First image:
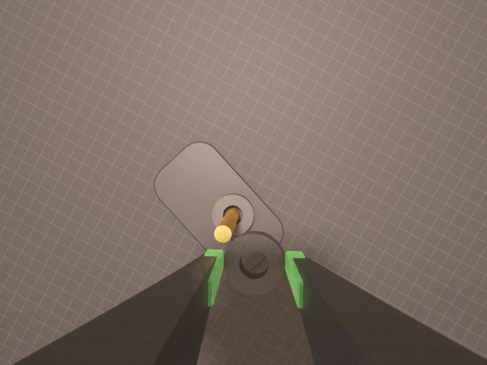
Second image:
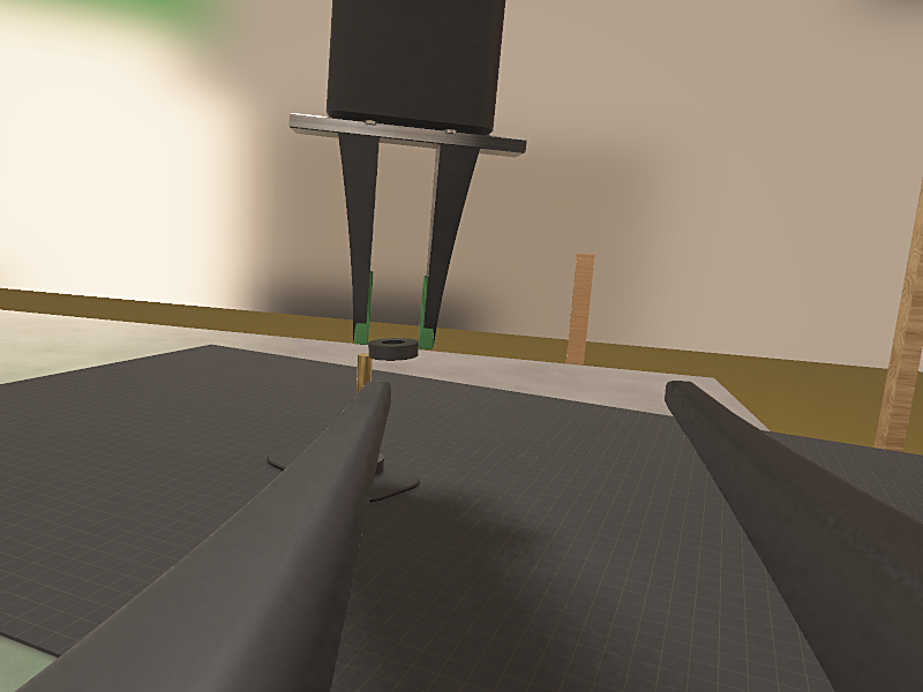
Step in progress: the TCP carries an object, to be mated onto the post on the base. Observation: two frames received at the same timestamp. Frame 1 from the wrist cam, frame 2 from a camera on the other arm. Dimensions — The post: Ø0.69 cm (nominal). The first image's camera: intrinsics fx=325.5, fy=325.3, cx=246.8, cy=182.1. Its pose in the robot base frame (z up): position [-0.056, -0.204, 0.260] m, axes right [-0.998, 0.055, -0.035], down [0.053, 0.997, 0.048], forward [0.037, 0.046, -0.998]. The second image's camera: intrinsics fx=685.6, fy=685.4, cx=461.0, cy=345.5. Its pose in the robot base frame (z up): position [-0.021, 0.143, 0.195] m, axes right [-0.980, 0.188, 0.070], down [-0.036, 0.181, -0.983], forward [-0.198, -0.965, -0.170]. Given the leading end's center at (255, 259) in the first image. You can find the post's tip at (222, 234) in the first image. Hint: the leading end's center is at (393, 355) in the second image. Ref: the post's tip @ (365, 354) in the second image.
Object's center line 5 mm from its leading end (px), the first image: (254, 263)
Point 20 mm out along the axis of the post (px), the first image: (216, 246)
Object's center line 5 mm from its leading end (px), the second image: (393, 345)
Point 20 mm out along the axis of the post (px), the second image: (367, 313)
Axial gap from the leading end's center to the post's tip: 2 mm
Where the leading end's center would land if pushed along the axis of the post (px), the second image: (393, 360)
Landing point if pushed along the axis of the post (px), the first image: (255, 258)
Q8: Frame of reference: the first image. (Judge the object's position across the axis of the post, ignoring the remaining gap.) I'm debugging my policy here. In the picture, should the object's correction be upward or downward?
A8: Upward
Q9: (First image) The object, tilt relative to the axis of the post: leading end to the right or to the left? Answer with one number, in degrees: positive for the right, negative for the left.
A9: +4
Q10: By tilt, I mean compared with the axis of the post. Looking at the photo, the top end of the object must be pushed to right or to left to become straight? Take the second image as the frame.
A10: right
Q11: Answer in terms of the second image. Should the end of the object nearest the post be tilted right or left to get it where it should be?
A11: left
